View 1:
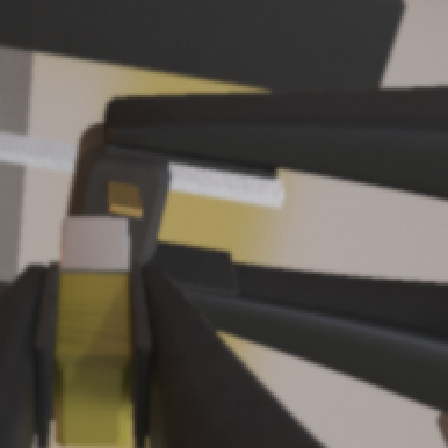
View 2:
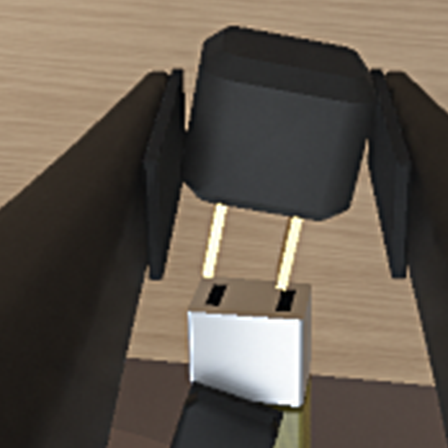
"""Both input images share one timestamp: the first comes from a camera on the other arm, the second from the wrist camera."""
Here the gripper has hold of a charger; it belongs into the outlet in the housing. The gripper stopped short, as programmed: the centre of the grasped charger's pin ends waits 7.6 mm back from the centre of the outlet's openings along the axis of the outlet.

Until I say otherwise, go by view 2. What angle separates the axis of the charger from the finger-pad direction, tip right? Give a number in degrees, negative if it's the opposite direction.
-11

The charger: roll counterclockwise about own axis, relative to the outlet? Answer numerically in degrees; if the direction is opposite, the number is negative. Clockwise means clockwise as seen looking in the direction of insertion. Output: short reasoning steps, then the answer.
Across its tip, its midline runs from [203, 267] to [284, 281]
Matched to the outlet, that would run from [204, 264] to [284, 284]
So it's rolled about 10° counterclockwise
Answer: 10

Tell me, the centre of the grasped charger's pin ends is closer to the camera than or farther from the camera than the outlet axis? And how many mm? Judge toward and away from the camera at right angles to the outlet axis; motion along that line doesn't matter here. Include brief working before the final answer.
View 2: tip at [244, 274], outlet at [250, 297]
View 1: tip at [119, 240], outlet at [94, 261]
Let g be the gap along the axis, d the offset away from view 2's camera, and s the offset to the right in view 2
s ≈ -1.1 mm
In view 2 it looks 3.9 mm out along the axis: 0.86 g + 0.52 d = 3.9
In view 1 it looks 5.2 mm across the axis (right is positive): -0.98 d - 0.19 s = 5.2
Solving: g = 7.6 mm, d = -5.1 mm
Answer: Closer, 5.1 mm

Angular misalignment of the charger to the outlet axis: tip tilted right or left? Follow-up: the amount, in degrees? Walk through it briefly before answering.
Tip at [244, 274]
30 mm back along its center line: [278, 116]
If it were straight, that would be at [241, 111]
The difference has a component of 36.5 px right
At about 6.18 px/mm, that's 36.5 / 6.18 = 5.9 mm
Its tail end leans asin(5.9 / 30) = 11° that way, so its tip points left
Answer: Left, 11°
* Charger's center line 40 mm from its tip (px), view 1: [115, 179]
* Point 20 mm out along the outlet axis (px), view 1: [95, 209]
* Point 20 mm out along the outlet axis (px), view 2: [249, 196]
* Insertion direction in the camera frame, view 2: [0.00, 0.94, 0.34]
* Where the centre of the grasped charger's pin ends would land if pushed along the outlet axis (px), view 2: [244, 313]
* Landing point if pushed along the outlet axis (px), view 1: [120, 261]

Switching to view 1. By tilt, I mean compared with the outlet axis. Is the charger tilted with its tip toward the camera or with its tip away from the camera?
It's tilted 11° with its tip toward the camera.

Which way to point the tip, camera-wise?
Away from the camera.
